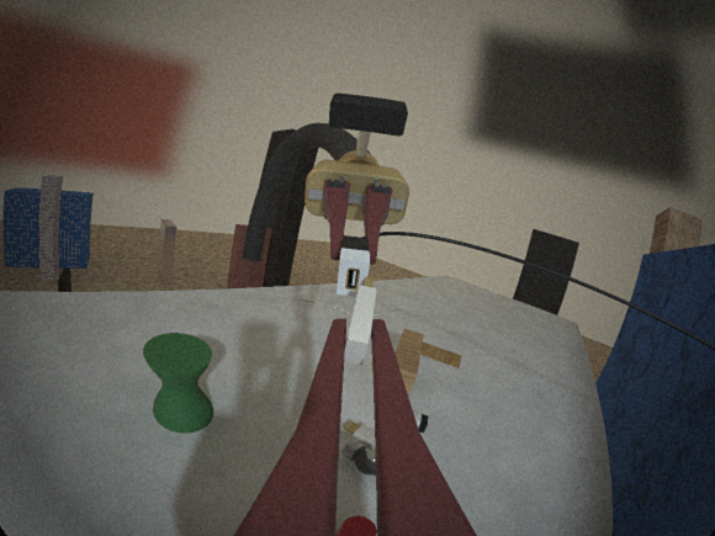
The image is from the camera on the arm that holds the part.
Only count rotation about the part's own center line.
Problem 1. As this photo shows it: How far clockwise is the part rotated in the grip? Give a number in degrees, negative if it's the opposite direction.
9
